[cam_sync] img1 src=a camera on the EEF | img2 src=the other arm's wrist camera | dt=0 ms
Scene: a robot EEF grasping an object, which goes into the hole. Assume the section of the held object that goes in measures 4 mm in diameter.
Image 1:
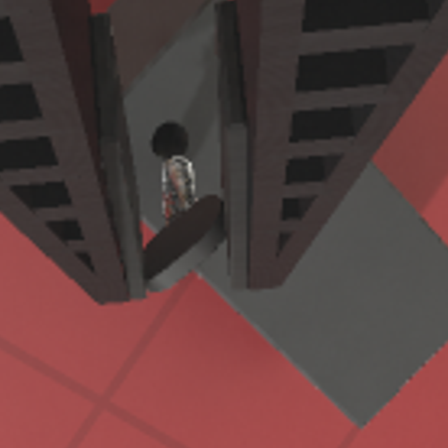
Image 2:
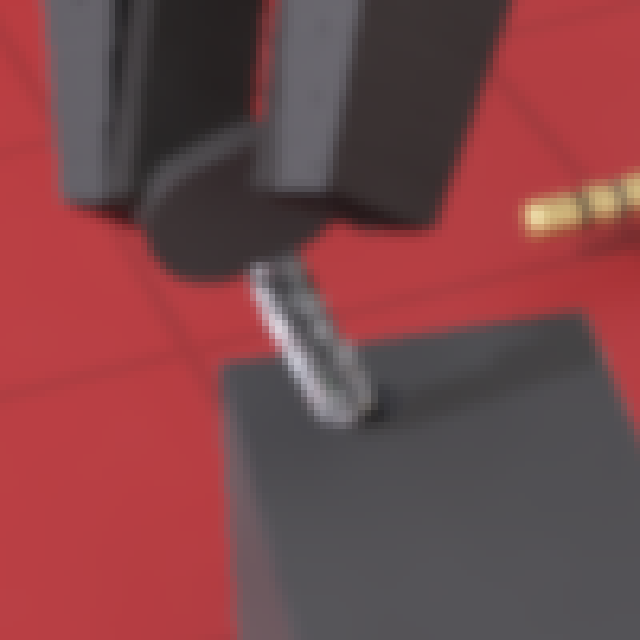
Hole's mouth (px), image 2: (369, 403)
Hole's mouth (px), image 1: (170, 141)
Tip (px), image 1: (177, 170)
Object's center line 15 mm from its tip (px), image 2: (262, 243)
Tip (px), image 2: (346, 406)
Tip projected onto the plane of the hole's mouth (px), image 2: (347, 428)
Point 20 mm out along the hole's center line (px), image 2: (358, 157)
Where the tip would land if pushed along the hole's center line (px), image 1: (173, 167)
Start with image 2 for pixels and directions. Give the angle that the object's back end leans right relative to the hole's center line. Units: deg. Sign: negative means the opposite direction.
-20
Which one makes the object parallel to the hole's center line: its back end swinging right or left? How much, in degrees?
20 deg right
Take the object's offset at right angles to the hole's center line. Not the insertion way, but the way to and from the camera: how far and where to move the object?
2.9 mm farther from the camera
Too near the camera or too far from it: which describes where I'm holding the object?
Too near the camera.
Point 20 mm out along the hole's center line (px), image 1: (219, 178)
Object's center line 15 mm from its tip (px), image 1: (181, 229)
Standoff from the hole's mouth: 1.9 mm
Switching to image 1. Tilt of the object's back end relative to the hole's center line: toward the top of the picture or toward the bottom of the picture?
Down
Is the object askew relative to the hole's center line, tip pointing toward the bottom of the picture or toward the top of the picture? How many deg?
14 deg up
